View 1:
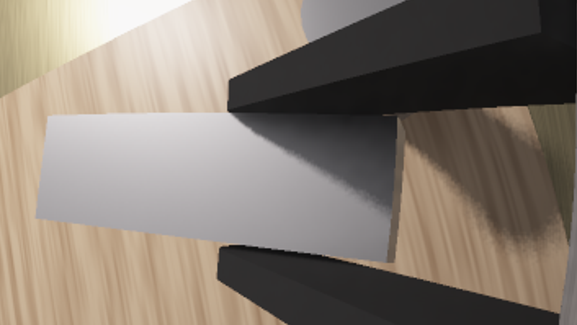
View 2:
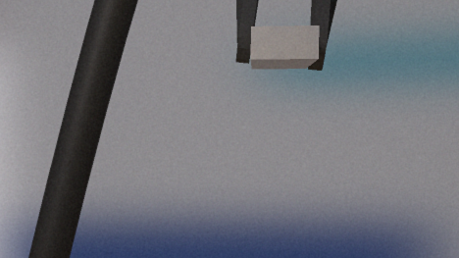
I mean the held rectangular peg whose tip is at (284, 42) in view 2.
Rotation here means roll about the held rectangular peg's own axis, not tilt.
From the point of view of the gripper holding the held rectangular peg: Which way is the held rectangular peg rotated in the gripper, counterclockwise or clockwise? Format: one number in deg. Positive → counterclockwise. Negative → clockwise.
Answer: -6.2
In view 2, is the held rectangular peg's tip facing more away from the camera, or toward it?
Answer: toward
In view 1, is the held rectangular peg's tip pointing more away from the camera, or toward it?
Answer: away
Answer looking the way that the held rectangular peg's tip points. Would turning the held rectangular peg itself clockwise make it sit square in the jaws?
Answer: no
